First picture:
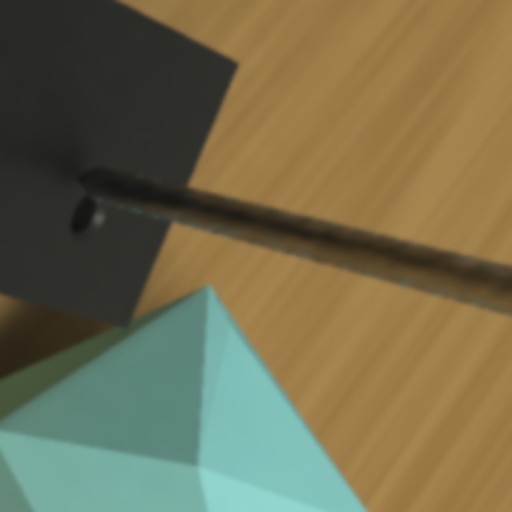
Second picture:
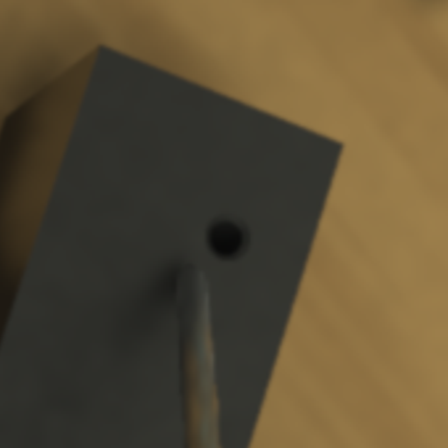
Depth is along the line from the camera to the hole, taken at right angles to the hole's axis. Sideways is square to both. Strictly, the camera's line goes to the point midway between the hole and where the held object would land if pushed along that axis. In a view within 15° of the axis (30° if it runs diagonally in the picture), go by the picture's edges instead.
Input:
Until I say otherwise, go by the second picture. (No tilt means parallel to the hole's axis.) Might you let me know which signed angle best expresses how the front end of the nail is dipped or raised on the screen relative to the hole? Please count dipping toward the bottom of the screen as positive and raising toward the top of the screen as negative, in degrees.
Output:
-20°
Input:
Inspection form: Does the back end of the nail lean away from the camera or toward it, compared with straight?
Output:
The back end leans 25° toward the camera.
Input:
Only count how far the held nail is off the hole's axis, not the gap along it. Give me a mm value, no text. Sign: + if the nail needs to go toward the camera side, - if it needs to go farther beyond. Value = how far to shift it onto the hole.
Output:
-4.1
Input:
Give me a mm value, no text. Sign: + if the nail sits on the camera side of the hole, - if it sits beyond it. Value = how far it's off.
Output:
4.1
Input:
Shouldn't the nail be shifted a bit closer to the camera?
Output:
No
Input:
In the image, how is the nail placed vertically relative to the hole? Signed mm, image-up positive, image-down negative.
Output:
-1.2 mm
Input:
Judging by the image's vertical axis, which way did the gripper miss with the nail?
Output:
Down
